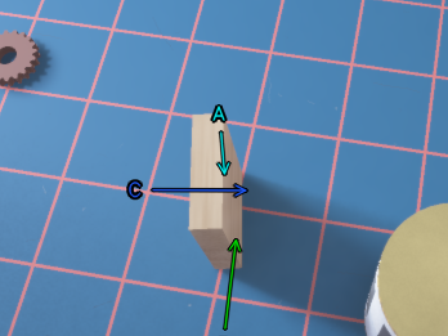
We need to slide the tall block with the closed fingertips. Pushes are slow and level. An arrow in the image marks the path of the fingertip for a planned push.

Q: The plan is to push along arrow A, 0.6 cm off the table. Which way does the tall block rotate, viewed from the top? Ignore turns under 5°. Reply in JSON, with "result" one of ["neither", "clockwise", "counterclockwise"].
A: {"result": "neither"}
